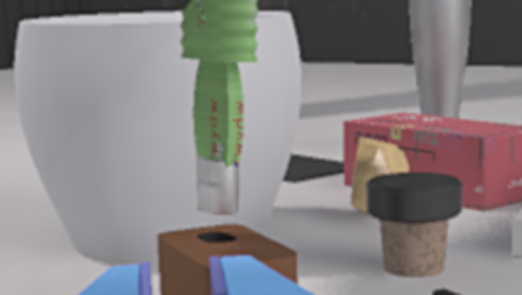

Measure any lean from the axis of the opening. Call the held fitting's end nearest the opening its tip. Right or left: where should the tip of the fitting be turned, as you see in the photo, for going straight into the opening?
right
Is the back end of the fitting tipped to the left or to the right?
right
